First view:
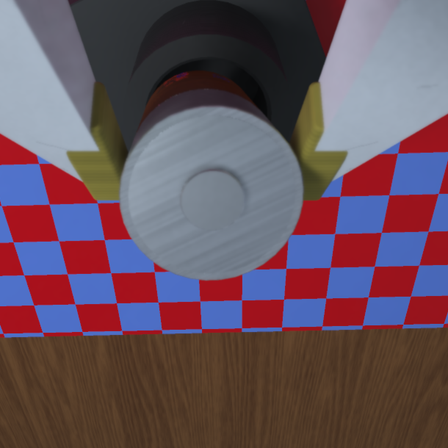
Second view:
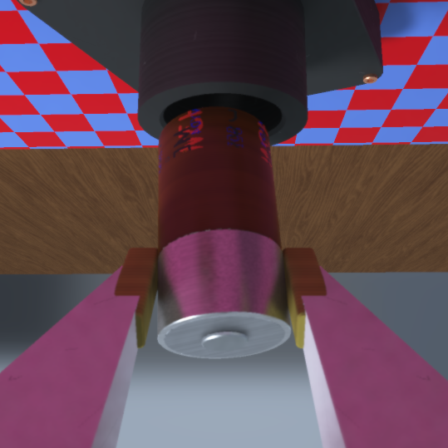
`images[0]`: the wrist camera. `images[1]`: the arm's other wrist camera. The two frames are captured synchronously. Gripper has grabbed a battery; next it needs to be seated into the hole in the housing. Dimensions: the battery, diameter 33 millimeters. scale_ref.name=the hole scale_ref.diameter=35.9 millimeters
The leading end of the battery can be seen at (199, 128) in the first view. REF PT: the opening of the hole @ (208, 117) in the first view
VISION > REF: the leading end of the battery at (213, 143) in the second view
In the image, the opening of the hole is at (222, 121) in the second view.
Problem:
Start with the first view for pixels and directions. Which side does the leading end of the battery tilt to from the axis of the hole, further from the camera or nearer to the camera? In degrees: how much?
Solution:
16.8° further
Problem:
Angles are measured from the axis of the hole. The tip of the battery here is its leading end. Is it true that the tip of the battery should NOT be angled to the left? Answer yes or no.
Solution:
yes
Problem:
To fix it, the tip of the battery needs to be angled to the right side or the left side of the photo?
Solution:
It needs to be angled to the right side.
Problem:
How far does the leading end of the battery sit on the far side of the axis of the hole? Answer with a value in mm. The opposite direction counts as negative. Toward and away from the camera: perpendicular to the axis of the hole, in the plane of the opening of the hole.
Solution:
-0.2
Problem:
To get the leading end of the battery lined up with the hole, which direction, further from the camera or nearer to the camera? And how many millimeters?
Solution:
0.2 mm further
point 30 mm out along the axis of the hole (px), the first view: (208, 172)
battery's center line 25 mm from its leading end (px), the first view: (203, 149)
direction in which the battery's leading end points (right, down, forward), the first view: [-0.05, -0.30, 0.95]
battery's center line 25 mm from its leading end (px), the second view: (217, 214)
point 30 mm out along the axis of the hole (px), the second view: (222, 217)
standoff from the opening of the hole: 7.0 mm
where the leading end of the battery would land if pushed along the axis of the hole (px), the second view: (214, 121)
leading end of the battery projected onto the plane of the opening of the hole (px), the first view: (199, 116)
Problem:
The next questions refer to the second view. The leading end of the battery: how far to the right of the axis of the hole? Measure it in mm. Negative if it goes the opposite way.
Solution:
-2.6
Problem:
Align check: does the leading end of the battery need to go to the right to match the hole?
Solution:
yes
